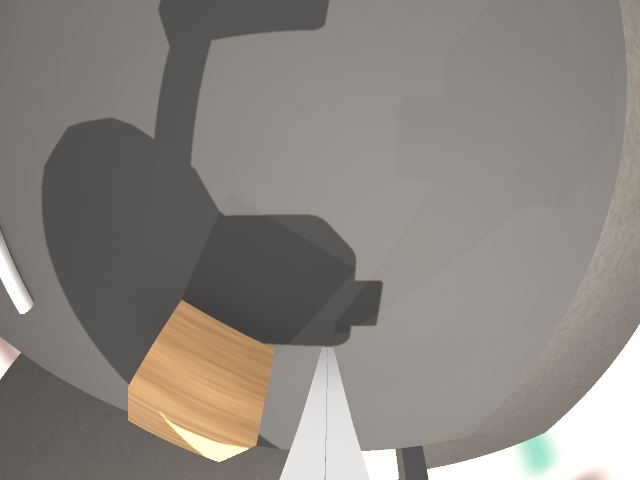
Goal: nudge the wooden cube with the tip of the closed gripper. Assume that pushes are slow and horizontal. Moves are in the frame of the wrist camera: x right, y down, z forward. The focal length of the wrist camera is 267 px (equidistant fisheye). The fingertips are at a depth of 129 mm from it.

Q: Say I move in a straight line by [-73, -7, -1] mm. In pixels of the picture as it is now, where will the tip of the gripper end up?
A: [192, 331]

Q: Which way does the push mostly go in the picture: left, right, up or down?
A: left

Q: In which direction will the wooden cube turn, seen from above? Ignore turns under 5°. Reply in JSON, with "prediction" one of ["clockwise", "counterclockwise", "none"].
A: {"prediction": "counterclockwise"}

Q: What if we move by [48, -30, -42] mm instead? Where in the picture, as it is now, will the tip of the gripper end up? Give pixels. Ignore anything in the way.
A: [459, 312]

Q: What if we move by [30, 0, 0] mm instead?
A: [384, 348]

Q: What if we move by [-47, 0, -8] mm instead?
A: [233, 353]
